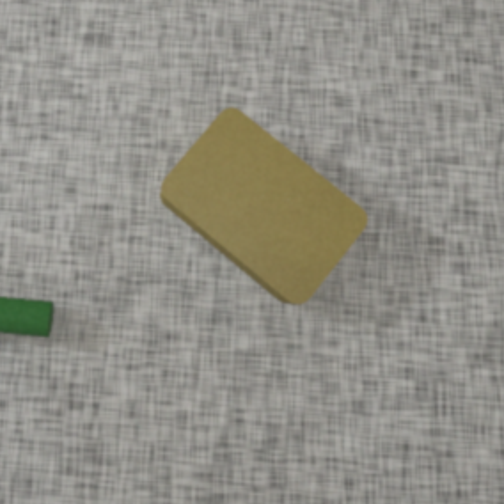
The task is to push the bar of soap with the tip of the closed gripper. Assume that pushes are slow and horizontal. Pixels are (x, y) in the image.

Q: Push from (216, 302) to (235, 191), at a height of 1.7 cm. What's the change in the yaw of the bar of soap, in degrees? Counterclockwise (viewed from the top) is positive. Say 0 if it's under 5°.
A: -29
